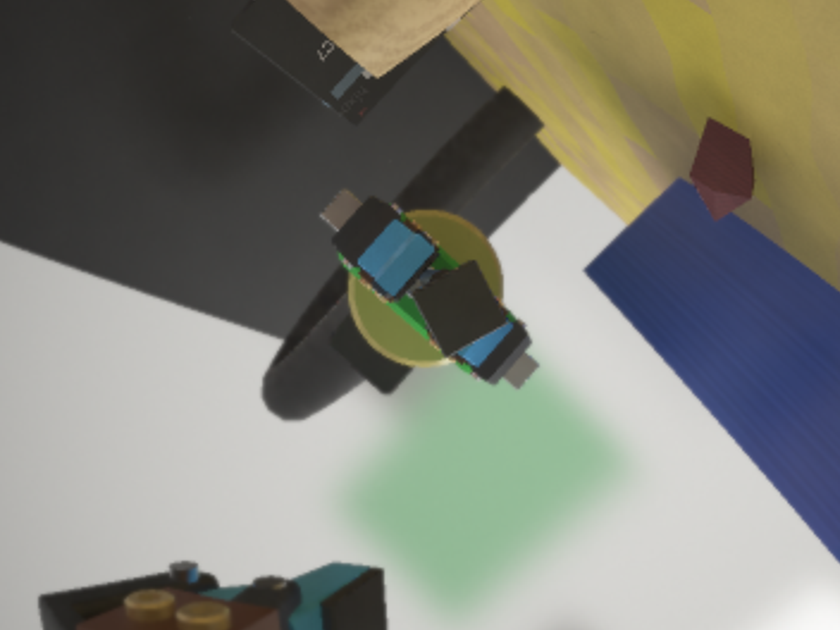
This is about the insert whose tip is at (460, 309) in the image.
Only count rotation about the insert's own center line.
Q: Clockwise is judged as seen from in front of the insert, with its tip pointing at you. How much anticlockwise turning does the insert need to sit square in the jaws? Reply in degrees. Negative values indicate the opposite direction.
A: 20.1
